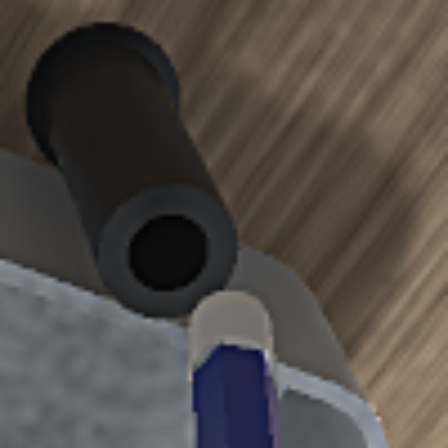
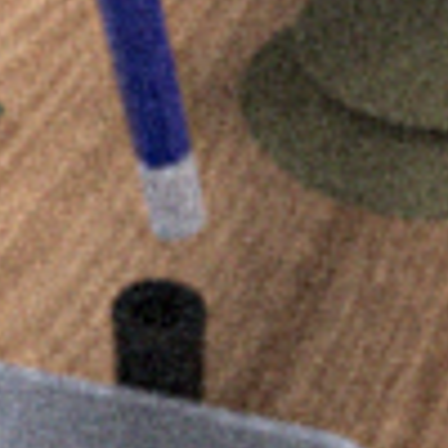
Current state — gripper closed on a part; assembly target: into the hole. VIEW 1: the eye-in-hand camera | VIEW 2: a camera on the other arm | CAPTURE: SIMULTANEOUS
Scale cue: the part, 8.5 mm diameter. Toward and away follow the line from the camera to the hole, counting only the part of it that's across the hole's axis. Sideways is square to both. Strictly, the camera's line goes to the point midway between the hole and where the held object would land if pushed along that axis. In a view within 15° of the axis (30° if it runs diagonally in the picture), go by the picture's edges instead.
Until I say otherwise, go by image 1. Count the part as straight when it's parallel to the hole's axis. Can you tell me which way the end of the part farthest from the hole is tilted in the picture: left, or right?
Left
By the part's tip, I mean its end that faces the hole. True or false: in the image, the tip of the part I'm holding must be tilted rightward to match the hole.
False
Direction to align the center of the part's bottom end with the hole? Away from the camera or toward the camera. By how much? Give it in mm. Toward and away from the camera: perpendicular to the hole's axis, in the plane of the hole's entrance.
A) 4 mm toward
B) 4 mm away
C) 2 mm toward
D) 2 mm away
C
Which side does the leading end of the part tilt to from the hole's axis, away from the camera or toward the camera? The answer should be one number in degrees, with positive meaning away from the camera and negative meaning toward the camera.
+7
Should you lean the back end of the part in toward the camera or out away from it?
away
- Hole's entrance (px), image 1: (168, 253)
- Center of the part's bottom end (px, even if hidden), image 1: (229, 325)
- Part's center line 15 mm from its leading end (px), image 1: (234, 386)
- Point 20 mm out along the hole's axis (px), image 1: (203, 335)
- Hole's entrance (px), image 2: (158, 310)
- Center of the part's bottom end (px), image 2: (179, 226)
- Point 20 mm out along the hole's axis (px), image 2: (157, 214)
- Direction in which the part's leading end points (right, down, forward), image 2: [0.17, 0.64, 0.75]
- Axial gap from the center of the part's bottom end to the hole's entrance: 17 mm
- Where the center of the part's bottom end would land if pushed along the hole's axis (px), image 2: (178, 309)
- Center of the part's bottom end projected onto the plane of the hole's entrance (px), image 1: (197, 254)
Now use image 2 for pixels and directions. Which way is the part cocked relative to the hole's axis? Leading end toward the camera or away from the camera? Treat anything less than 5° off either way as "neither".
neither
